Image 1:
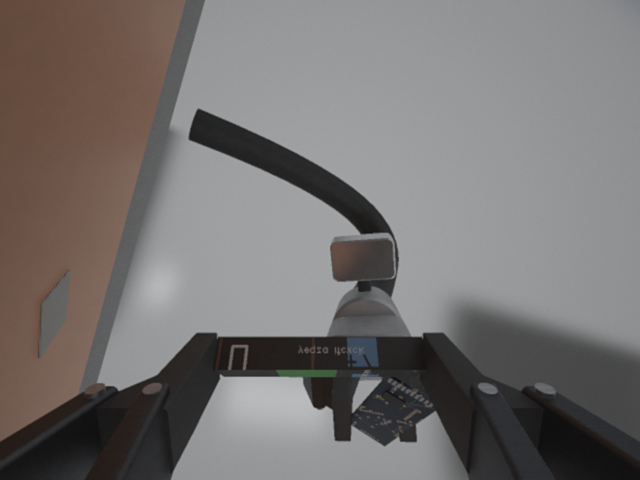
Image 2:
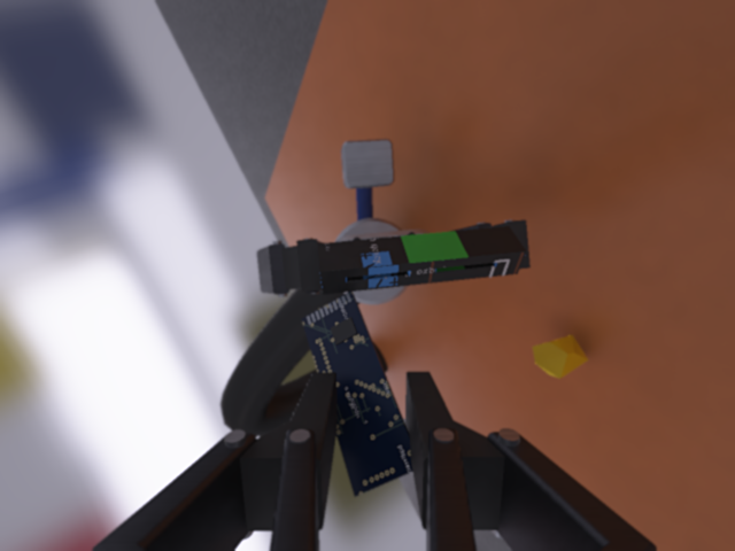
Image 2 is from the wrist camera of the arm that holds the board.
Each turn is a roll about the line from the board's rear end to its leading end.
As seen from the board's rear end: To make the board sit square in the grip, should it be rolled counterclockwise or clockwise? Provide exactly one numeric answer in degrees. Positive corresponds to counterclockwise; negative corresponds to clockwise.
-25

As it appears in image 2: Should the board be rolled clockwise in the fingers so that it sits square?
yes

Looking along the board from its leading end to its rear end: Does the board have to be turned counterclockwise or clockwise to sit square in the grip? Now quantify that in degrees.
25° counterclockwise

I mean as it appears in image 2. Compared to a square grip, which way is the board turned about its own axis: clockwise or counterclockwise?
counterclockwise
